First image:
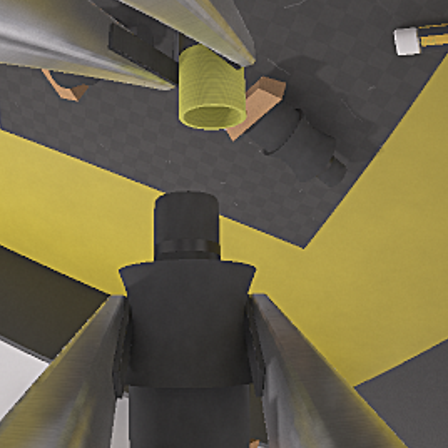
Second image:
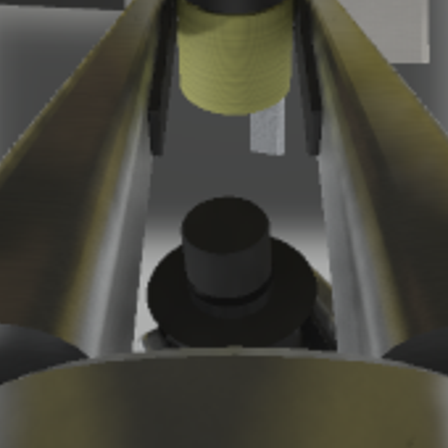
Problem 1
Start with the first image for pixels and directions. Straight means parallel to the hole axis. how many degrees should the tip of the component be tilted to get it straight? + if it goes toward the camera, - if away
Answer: +5°

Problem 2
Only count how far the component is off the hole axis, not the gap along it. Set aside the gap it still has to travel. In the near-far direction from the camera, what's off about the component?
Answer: It's too near the camera.

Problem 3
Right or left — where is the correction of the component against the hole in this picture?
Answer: Right

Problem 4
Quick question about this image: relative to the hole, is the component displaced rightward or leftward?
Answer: It's displaced leftward.

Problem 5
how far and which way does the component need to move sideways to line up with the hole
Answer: 9 mm right
